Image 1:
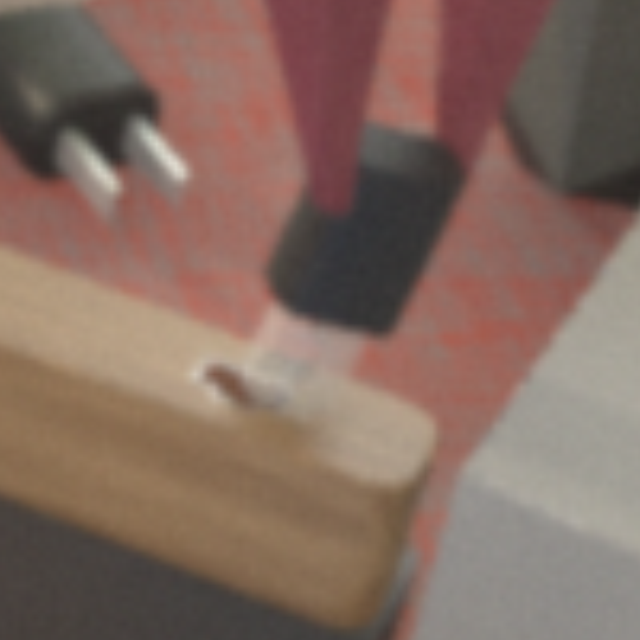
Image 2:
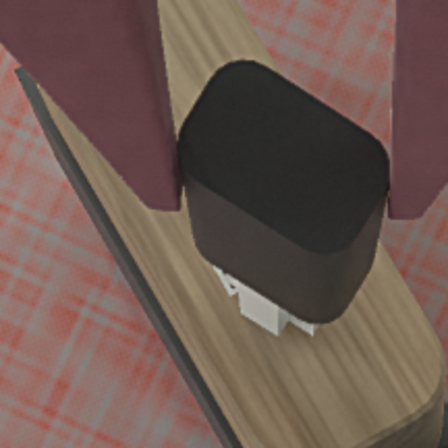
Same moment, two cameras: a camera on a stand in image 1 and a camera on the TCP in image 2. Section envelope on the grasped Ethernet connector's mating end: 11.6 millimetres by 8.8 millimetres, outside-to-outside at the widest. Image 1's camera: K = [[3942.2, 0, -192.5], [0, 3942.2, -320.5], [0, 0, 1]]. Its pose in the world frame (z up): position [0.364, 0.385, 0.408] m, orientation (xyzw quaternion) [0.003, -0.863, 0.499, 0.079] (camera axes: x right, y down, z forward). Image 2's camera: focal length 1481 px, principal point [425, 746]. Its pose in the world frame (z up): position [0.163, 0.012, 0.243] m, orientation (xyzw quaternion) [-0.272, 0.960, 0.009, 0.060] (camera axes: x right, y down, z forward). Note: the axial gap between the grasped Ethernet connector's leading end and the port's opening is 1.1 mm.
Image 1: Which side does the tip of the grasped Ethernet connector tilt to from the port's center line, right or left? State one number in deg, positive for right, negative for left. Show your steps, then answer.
Tip at [284, 393]
30 mm back along its center line: [371, 212]
If it were straight, that would be at [340, 199]
The difference has a component of 34.1 px right
At about 7.76 px/mm, that's 34.1 / 7.76 = 4.4 mm
Its tail end leans asin(4.4 / 30) = 8° that way, so its tip points left
So: -8
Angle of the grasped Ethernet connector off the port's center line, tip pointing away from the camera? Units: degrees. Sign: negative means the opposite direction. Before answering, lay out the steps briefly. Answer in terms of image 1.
If it were straight, the grasped Ethernet connector would be seen about 61° from end-on
It's seen about 61° from end-on
Its tail end leans 61 - 61 = 0°
So: 0
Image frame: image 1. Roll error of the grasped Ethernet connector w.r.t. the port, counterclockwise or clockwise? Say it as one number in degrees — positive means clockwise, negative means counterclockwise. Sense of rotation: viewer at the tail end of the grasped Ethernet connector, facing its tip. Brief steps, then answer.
Across its tip, its midline runs from [244, 384] to [323, 403]
Matched to the port, that would run from [245, 372] to [323, 414]
So it's rolled about 29° counterclockwise
So: -29
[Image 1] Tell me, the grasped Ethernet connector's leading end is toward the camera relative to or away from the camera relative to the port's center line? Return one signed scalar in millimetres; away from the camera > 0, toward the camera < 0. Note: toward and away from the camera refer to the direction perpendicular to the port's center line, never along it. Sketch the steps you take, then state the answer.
Image 1: tip at [284, 393], port at [244, 385]
Image 2: tip at [284, 284], port at [263, 247]
Let g be the gap along the axis, d the offset away from image 1's camera, and s the offset to the right in image 1
s ≈ 5.4 mm
In image 1 it looks 0.4 mm out along the axis: 0.87 g + 0.49 d = 0.4
In image 2 it looks 1.4 mm across the axis (right is positive): 0.9 d + 0.43 s = 1.4
Solving: g = 1.0 mm, d = -1.0 mm
So: -1.0
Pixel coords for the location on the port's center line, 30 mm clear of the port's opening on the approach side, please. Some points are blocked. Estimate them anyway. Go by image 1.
[299, 191]
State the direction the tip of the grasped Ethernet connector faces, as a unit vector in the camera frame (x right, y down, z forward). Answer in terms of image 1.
[-0.33, 0.86, 0.39]
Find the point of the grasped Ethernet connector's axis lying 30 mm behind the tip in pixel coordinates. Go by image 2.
[284, 195]
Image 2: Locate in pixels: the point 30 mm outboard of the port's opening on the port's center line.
[234, 113]
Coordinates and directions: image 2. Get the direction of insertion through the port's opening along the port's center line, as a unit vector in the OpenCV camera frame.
[-0.01, 0.09, 1.00]
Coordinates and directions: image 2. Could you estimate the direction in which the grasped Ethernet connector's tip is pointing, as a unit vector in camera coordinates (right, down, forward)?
[-0.10, -0.03, 1.00]
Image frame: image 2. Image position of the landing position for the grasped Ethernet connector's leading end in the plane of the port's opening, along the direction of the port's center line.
[285, 288]
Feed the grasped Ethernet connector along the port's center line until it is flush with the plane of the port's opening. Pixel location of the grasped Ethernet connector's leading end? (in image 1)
[282, 400]
